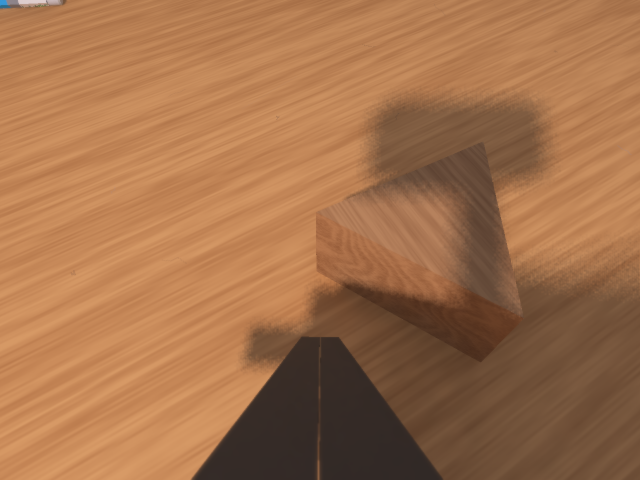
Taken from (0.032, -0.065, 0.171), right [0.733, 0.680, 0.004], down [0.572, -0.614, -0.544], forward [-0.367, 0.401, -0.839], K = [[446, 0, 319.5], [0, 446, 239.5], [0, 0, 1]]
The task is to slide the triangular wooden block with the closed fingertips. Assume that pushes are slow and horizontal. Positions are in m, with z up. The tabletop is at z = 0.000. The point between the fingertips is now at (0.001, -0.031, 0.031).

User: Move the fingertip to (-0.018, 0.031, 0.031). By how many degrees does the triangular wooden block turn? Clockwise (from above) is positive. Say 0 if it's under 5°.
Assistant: 39

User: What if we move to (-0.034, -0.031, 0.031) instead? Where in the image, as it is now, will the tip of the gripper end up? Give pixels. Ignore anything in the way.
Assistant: (245, 289)

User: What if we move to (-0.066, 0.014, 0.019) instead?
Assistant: (276, 190)

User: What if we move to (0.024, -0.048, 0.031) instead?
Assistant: (339, 453)
